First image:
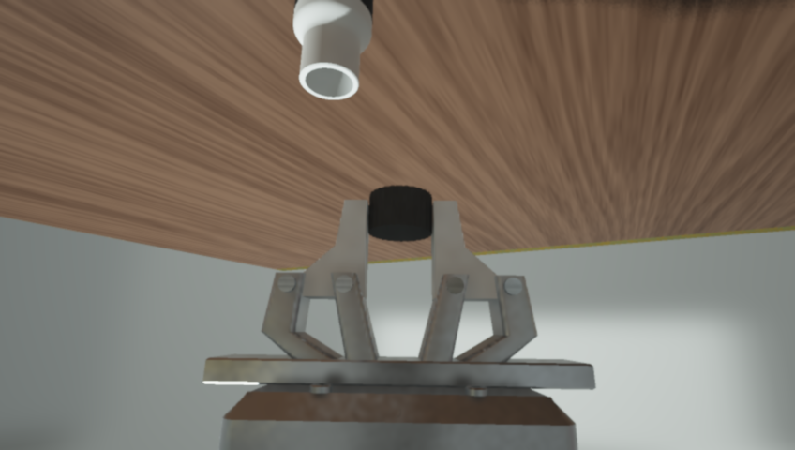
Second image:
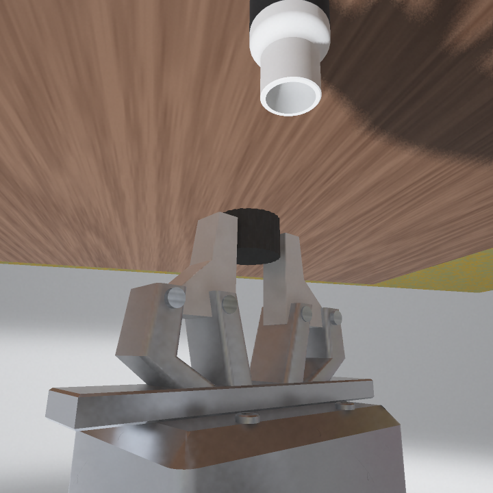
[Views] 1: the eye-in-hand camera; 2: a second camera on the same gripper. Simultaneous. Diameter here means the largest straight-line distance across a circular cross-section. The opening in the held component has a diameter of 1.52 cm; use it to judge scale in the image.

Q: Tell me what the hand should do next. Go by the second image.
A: Shift the held component 10.9 mm to the right and 35.3 mm nearer to the camera. Then push it straight on.

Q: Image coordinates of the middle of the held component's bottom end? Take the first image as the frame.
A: [400, 197]

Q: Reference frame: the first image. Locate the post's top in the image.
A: [329, 83]

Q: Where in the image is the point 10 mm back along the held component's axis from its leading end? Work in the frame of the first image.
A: [400, 228]

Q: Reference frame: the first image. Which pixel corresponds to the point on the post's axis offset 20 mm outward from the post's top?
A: [323, 162]

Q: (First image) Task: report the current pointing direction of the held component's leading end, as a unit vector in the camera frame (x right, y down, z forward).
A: [0.03, -0.96, 0.29]

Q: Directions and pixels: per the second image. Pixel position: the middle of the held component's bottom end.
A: [248, 220]

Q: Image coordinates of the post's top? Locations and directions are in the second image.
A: [290, 98]

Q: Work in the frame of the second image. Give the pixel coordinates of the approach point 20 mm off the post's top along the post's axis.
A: [292, 180]

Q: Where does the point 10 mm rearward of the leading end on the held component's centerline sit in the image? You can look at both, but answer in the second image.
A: [247, 251]

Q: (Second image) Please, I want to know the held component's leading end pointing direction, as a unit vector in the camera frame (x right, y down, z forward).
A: [0.01, -0.96, 0.30]

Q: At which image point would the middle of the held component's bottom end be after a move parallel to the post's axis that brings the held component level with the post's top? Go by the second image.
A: [248, 170]

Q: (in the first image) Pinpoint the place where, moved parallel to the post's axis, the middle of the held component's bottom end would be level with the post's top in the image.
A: [401, 147]

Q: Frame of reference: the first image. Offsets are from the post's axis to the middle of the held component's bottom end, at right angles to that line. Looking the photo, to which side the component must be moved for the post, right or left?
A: Left
